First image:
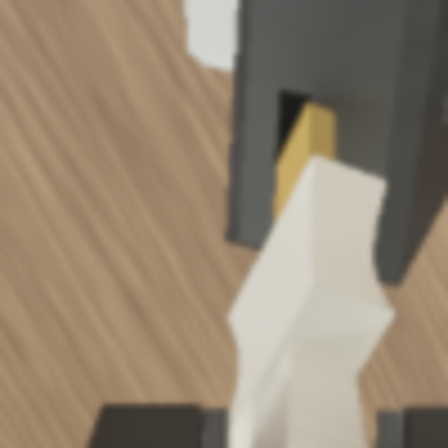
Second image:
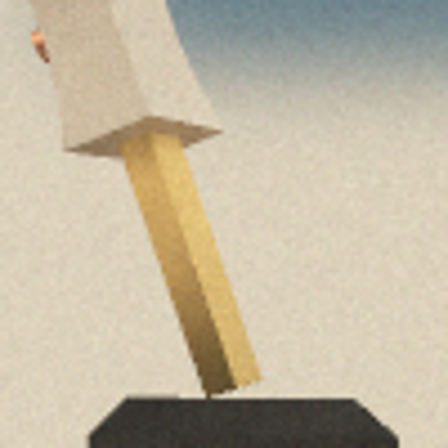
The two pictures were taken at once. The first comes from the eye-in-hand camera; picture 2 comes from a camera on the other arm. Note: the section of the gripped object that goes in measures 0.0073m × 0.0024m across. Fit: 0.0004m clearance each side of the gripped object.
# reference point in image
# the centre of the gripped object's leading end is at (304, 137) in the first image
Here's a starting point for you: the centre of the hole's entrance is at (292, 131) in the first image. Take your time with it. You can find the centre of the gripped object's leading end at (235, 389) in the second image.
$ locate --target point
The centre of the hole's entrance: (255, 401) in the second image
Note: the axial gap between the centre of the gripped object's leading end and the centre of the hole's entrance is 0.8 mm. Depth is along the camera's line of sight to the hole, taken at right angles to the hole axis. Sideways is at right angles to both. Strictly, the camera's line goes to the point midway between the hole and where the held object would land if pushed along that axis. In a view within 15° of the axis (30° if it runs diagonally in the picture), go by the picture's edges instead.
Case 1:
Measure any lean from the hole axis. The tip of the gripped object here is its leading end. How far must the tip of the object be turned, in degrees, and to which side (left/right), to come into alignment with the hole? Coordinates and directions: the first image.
17.9 degrees, right
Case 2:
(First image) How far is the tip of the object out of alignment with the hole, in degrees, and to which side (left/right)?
17.9 degrees, left
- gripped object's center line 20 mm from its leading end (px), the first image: (304, 263)
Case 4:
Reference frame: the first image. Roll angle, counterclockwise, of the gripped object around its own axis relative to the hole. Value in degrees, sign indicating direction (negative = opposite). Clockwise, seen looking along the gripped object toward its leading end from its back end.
-19.9
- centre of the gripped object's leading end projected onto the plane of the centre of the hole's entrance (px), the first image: (307, 133)
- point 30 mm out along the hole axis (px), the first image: (162, 303)
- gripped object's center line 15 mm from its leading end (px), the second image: (165, 186)
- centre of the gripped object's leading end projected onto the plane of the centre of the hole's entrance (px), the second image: (235, 401)
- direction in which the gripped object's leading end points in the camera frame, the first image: [0.04, -0.64, 0.77]
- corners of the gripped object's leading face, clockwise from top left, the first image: (309, 101), (332, 110), (300, 172), (277, 163)
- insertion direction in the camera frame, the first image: [0.38, -0.57, 0.73]
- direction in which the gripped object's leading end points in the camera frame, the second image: [0.33, 0.94, 0.07]
